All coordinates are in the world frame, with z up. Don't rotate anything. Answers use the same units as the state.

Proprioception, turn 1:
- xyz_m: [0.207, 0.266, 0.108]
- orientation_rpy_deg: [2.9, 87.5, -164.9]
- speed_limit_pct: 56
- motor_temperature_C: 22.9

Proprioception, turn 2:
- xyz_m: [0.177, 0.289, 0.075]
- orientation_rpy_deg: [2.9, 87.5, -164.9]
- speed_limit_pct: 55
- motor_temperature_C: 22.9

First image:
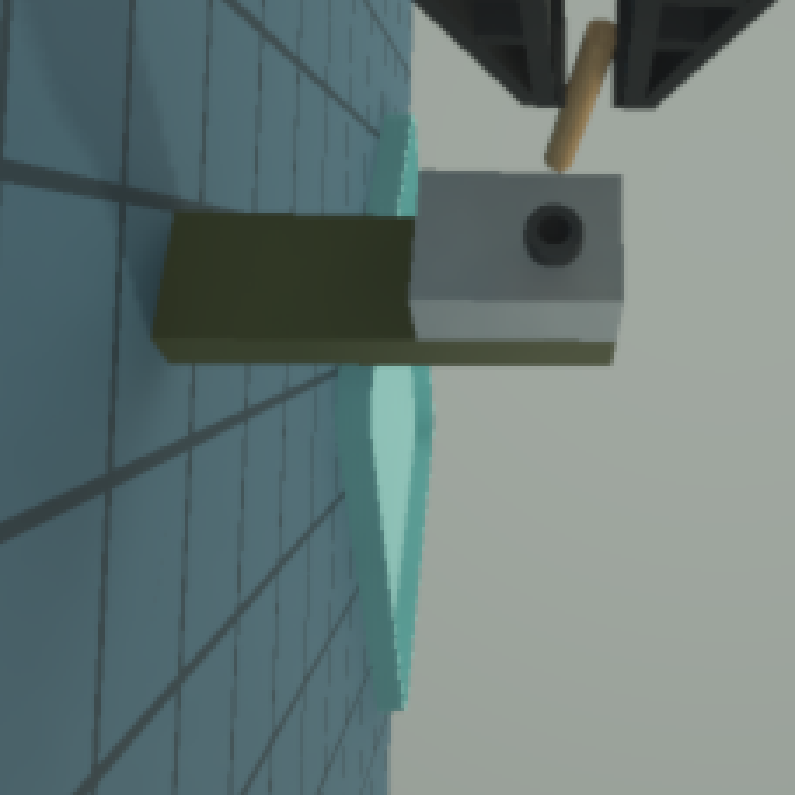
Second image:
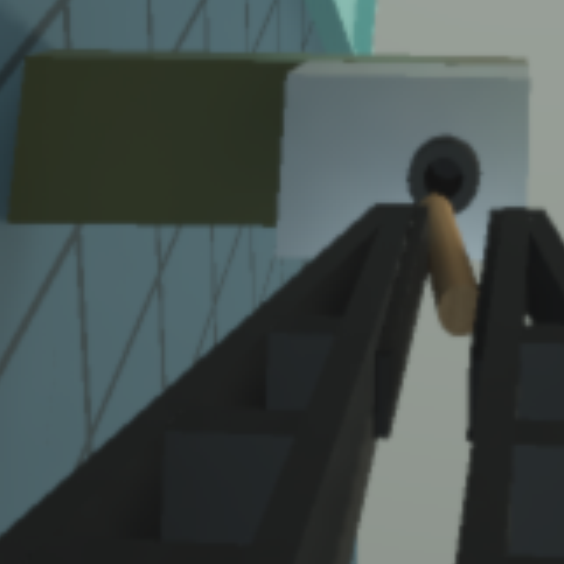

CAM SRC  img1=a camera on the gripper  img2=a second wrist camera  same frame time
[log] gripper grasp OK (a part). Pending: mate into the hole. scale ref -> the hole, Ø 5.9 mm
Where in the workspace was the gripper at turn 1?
[0.207, 0.266, 0.108]

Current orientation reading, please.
[2.9, 87.5, -164.9]

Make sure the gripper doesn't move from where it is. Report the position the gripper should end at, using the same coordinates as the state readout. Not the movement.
[0.177, 0.289, 0.075]
